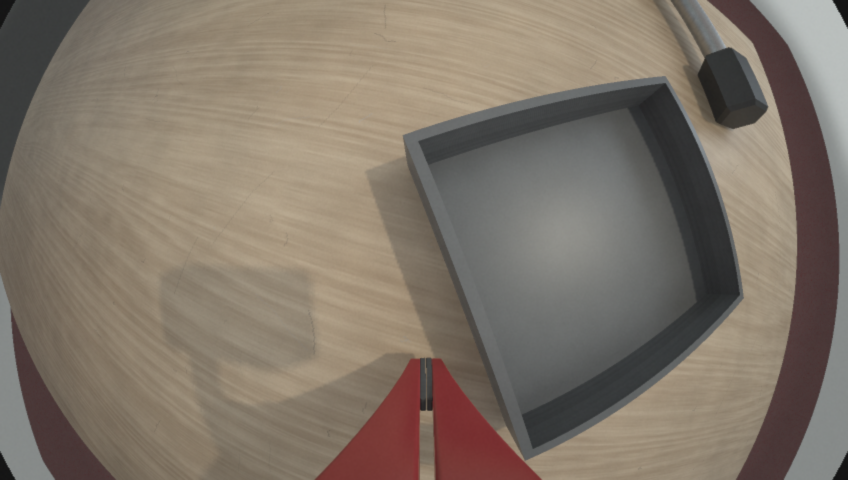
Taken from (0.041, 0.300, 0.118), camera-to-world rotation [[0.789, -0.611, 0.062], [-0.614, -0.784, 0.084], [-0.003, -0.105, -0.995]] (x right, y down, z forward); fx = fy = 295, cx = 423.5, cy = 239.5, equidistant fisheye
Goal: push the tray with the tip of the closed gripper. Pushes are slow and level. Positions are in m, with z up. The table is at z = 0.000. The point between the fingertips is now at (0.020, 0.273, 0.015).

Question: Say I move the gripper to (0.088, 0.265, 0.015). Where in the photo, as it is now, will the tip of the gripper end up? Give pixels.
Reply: (576, 264)

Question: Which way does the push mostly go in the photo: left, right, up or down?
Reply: right

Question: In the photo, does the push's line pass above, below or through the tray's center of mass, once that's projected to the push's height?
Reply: Through it

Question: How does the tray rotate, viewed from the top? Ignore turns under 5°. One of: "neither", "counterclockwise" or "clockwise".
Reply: neither

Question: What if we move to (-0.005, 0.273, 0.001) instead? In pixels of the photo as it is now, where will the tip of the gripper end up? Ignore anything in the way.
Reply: (377, 386)

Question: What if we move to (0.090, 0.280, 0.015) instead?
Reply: (558, 231)

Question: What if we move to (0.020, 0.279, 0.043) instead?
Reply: (412, 380)

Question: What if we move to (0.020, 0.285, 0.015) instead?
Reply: (405, 339)

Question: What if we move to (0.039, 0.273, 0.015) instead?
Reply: (467, 332)
